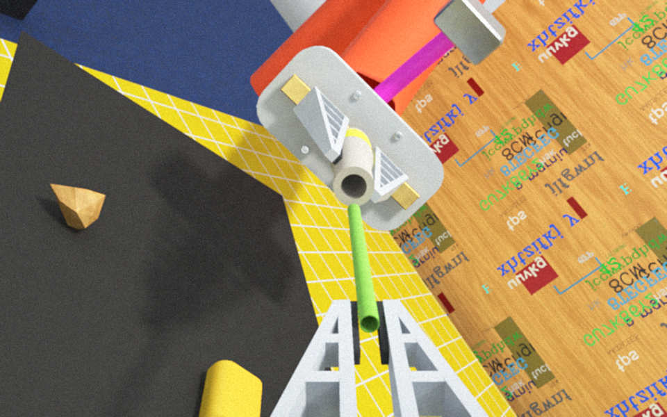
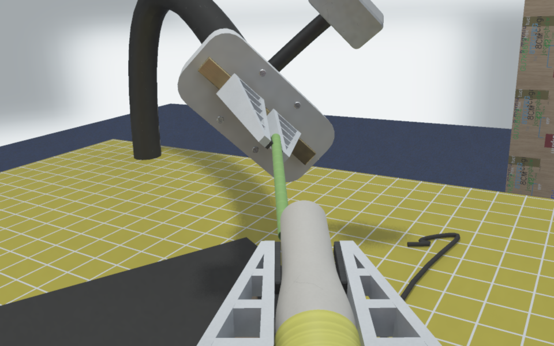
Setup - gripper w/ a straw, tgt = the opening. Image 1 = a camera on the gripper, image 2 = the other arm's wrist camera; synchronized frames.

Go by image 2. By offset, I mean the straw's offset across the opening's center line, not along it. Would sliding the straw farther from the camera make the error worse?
Yes
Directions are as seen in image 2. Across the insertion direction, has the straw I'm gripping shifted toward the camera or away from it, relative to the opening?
It has shifted away from the camera.
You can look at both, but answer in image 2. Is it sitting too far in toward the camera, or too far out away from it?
Too far out away from it
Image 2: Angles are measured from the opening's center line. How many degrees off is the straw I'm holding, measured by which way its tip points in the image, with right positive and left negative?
2°
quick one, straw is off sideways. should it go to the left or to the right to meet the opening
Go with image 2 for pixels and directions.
to the right
